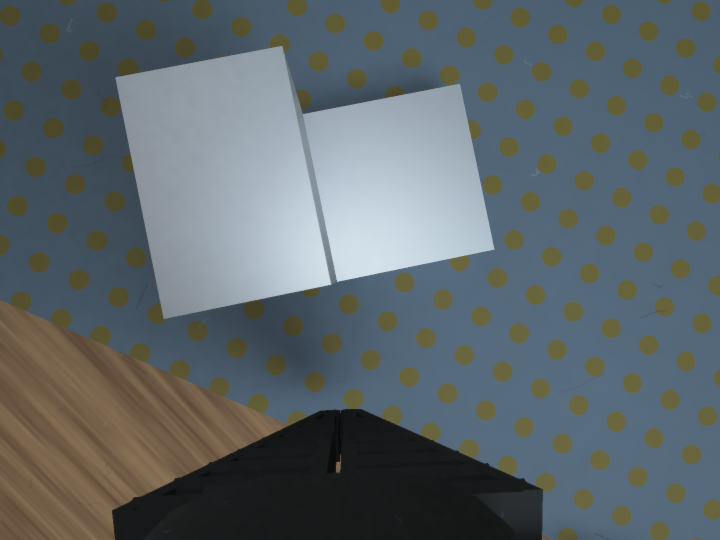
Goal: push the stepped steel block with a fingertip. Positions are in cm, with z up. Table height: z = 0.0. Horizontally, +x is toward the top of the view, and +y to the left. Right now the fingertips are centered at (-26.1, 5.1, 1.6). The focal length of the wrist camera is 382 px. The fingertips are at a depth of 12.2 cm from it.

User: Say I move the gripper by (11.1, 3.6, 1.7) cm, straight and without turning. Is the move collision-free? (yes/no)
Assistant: no

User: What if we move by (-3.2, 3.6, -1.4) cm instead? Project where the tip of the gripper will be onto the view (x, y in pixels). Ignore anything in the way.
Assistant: (239, 497)
